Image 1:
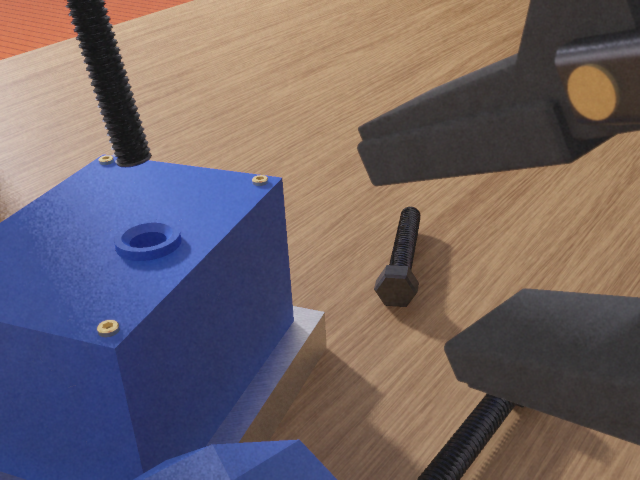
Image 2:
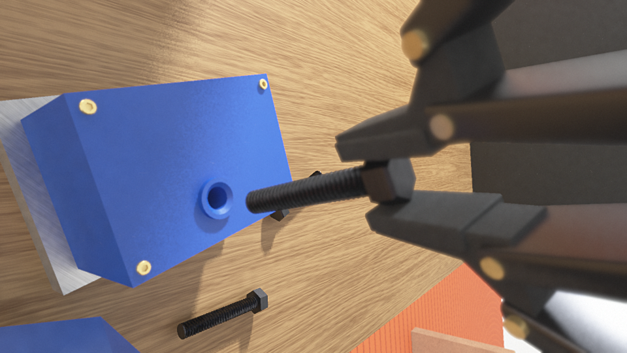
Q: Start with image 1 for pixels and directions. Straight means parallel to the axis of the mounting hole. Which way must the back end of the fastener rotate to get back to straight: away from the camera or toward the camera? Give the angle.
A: Toward the camera, 4°
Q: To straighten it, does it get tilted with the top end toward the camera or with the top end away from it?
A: Top toward
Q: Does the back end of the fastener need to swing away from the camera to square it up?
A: No
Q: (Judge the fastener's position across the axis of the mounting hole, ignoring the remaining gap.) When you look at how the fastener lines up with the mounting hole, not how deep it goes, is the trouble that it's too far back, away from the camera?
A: No
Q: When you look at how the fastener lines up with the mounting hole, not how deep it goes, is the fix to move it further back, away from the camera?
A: Yes
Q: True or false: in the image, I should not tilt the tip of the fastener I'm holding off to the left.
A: False
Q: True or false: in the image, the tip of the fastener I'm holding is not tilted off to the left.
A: True
